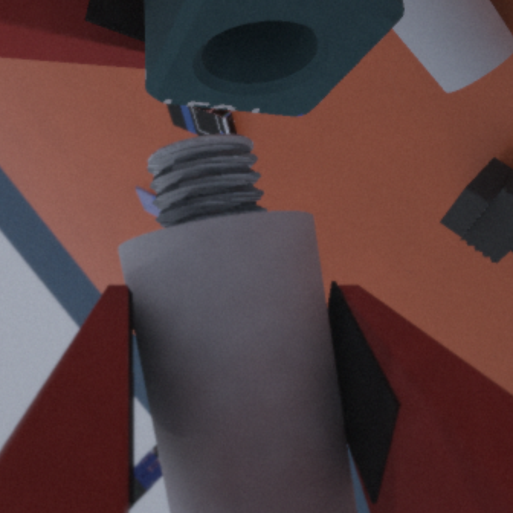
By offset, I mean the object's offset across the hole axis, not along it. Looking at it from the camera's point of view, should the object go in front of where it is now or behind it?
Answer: front
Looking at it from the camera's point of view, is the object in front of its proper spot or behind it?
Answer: behind
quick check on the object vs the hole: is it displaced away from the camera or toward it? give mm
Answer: away from the camera, 1.6 mm
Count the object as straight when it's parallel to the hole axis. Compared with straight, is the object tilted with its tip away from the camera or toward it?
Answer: It's tilted with its tip toward the camera.
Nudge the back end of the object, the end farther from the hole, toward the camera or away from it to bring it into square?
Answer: Toward the camera
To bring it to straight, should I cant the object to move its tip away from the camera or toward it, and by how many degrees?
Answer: Tip away from the camera, 9.6°
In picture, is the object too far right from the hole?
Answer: No
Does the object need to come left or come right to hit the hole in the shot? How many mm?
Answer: Right, 9.3 mm
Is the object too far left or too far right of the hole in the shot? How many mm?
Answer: Left, 9.3 mm
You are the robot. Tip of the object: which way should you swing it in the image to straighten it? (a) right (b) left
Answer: a
